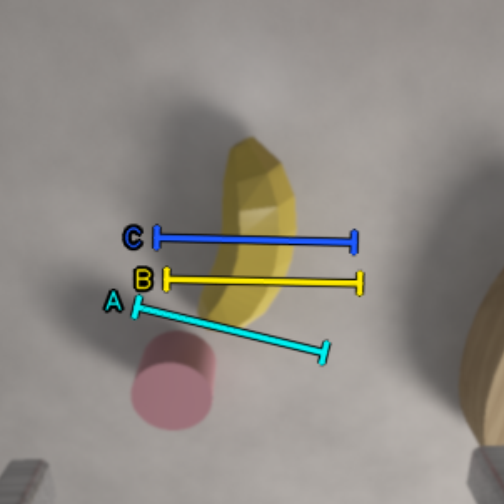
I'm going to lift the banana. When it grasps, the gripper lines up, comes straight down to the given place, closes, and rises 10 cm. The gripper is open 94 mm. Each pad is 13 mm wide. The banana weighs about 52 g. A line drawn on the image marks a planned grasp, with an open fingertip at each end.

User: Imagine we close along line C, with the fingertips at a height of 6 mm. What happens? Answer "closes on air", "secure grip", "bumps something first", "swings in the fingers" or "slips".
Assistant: secure grip
